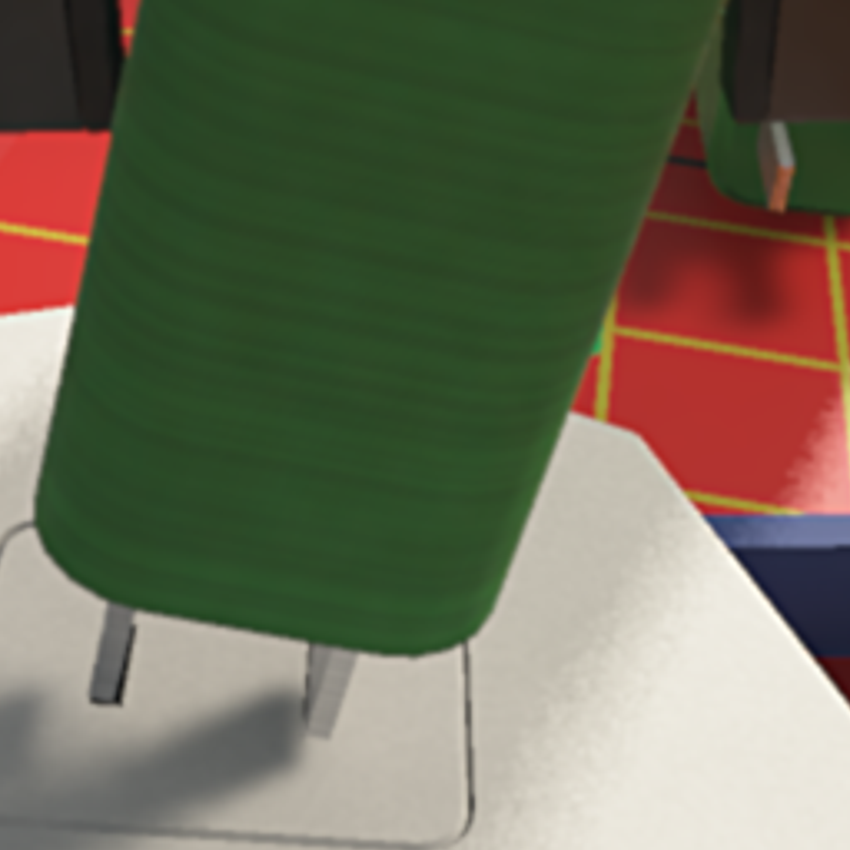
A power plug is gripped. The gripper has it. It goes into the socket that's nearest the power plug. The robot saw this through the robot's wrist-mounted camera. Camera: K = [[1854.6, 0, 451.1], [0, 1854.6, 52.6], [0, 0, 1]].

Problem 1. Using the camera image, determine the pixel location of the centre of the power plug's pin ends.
(213, 680)
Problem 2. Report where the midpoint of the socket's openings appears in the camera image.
(218, 670)
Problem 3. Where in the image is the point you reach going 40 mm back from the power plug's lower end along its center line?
(377, 117)
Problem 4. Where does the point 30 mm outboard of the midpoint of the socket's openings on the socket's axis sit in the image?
(250, 257)
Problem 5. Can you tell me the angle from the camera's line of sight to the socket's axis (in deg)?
44.8°
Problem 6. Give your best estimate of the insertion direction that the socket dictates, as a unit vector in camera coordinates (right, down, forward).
[-0.11, 0.89, 0.44]
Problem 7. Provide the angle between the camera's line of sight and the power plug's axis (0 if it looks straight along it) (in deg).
42.8°
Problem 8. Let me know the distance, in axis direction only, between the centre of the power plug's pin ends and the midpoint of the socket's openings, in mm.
2.1 mm
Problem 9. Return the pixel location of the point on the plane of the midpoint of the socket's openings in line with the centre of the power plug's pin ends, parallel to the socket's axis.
(211, 707)
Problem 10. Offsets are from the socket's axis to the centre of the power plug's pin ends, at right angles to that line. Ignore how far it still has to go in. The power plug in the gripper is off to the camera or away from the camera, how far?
To the camera, 2.9 mm.
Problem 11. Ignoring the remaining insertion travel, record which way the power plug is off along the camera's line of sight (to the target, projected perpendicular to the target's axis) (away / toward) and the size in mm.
Toward, 2.9 mm
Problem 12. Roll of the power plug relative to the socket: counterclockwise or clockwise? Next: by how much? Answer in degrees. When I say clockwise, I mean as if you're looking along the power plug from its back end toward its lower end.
0.0°
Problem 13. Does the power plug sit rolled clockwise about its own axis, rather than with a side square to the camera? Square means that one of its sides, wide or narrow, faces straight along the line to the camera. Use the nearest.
No
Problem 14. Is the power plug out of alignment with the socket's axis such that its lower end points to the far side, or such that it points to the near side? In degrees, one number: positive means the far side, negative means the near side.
+2.4
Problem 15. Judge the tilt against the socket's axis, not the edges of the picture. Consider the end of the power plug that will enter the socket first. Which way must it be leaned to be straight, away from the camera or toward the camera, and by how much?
Toward the camera, 2.4°
